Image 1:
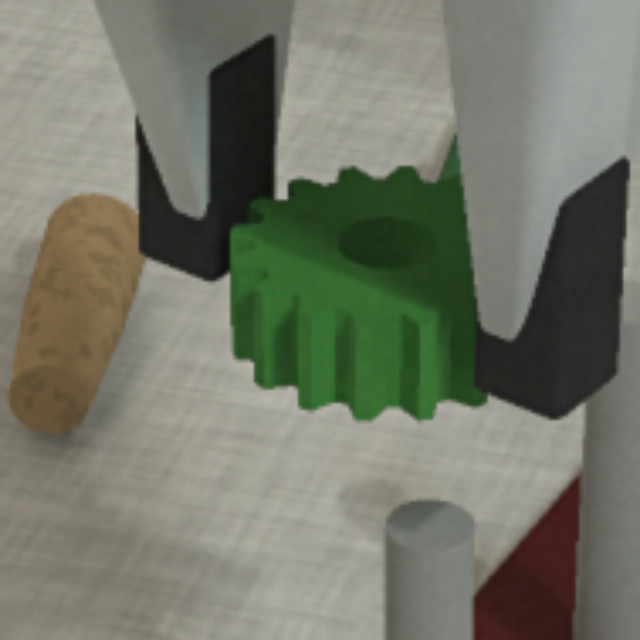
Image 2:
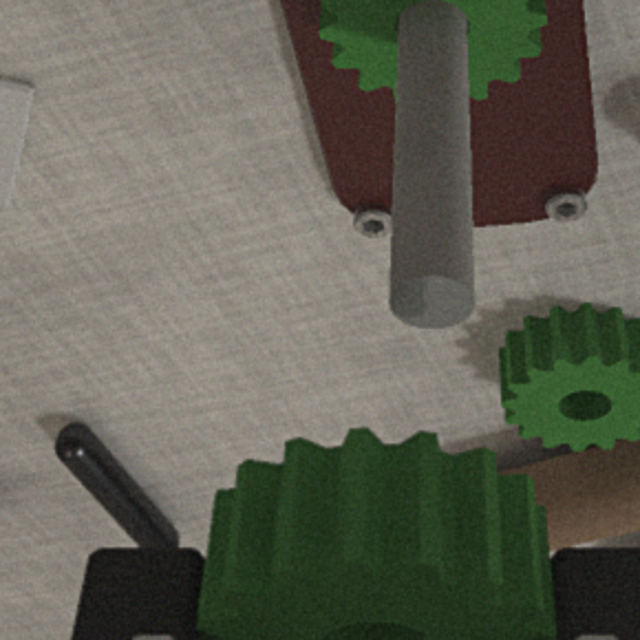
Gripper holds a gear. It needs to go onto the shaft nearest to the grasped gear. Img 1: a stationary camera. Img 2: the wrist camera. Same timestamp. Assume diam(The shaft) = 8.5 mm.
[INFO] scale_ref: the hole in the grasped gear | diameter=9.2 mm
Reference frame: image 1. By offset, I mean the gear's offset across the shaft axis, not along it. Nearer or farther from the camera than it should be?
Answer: farther
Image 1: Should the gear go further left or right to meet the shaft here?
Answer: right
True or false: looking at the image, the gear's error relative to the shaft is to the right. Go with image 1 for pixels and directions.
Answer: False
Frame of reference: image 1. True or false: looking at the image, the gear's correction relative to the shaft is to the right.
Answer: True
